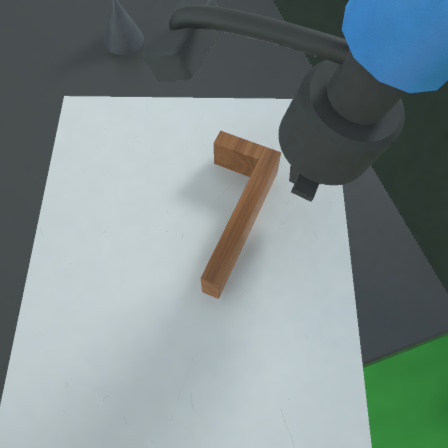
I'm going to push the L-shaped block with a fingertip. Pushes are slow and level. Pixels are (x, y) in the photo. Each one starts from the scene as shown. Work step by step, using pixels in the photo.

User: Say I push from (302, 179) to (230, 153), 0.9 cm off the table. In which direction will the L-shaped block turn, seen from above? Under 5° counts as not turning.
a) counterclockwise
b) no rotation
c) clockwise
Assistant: Center of mass: (241, 203)
Looking along the push, its line passes 4.9 cm right of the center of mass.
Pushing on the right turns it counterclockwise.
Answer: a

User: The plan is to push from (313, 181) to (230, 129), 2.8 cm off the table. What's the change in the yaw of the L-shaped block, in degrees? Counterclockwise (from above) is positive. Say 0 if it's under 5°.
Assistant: Center of mass: (241, 203)
Looking along the push, its line passes 5.0 cm right of the center of mass.
Pushing on the right turns it counterclockwise.
Answer: 32

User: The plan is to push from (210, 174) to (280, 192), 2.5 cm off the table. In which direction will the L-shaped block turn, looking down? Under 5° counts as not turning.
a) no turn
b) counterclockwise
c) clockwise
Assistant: Center of mass: (241, 203)
Looking along the push, its line passes 1.6 cm left of the center of mass.
Pushing on the left turns it clockwise.
Answer: c

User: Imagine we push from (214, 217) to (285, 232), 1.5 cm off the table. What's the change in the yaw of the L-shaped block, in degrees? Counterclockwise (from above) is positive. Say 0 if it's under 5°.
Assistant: Center of mass: (241, 203)
Looking along the push, its line passes 1.8 cm right of the center of mass.
Pushing on the right turns it counterclockwise.
Answer: 37
